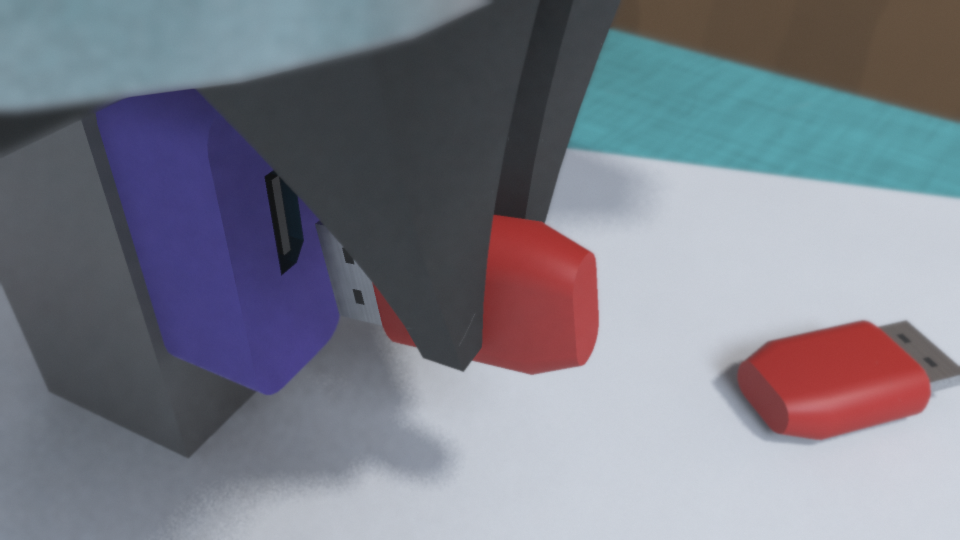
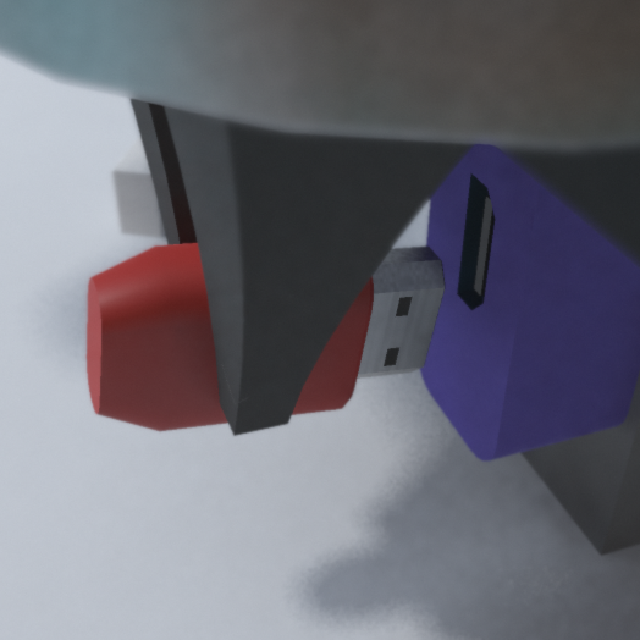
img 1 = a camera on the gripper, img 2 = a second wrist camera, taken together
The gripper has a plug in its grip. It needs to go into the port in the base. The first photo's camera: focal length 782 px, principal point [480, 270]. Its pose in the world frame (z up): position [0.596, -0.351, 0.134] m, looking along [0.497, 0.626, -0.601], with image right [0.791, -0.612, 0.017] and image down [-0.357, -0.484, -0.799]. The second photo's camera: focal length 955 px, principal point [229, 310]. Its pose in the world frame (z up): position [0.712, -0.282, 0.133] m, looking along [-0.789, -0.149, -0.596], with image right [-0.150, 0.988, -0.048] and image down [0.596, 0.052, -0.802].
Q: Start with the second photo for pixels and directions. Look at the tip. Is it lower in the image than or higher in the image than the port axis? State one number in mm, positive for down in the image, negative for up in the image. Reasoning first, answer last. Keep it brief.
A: Tip at [425, 315], port at [476, 249]
Gap along the axis ≈ 5.9 mm
Pushed straight in, it lands at [477, 303]
Its miss has a component of 53.7 px down in the image
Scale that way ≈ 9.76 px/mm
Offset = 53.7 / 9.76 = 5.5 mm
Answer: +5.5
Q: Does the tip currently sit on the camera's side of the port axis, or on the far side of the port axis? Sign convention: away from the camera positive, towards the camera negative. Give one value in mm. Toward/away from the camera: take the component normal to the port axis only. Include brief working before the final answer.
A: The second photo: tip at [425, 315], port at [476, 249]
The first photo: tip at [336, 262], port at [286, 218]
Let g be the gap along the axis, d the offset away from the second photo's camera, and s the offset downward in the second photo
s ≈ 5.5 mm
In the second photo it looks 6.3 mm out along the axis: 0.89 g + 0.45 d - 0.01 s = 6.3
In the first photo it looks 3.4 mm across the axis (down is positive): 0.98 d + 0.18 s = 3.4
Solving: g = 5.9 mm, d = 2.5 mm
Answer: +2.5
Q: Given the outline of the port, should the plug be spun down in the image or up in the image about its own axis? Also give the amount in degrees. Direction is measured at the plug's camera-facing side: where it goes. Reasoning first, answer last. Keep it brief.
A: Across its tip, its midline runs from [411, 369] to [441, 257]
Matched to the port, that would run from [411, 369] to [441, 257]
So it's rolled about 0°
Answer: 0°
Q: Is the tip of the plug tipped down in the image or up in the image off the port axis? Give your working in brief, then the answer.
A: Tip at [425, 315]
30 mm back along its center line: [138, 342]
If it were straight, that would be at [140, 381]
The difference has a component of 38.7 px up in the image
At about 10.58 px/mm, that's 38.7 / 10.58 = 3.7 mm
Its tail end leans asin(3.7 / 30) = 7° that way, so its tip points down in the image
Answer: Down
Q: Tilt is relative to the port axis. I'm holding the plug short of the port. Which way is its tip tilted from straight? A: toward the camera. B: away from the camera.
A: B
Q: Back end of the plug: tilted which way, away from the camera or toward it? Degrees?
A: Toward the camera, 5°
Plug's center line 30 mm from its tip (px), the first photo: [551, 303]
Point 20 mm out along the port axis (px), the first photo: [424, 262]
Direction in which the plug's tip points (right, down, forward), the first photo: [-0.88, -0.16, 0.44]
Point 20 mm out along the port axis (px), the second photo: [290, 289]
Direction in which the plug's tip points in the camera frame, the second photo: [0.95, -0.08, 0.29]
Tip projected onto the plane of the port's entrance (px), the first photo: [299, 249]
